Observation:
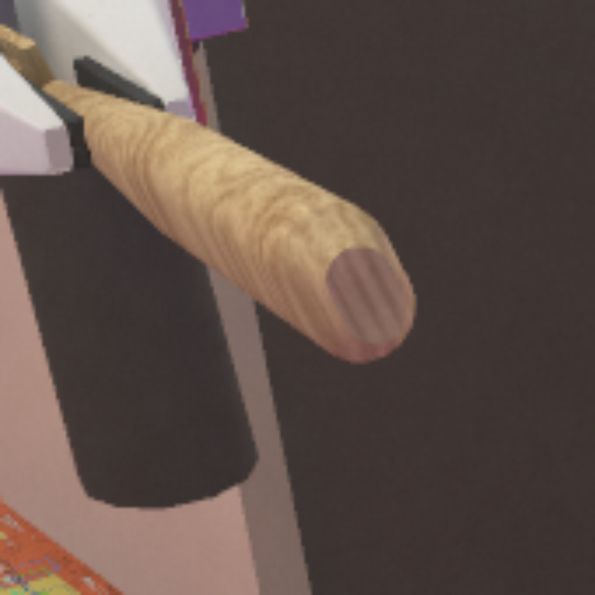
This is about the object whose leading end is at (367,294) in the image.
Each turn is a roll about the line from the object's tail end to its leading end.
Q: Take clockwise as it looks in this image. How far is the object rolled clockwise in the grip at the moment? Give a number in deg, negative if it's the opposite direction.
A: -15.1
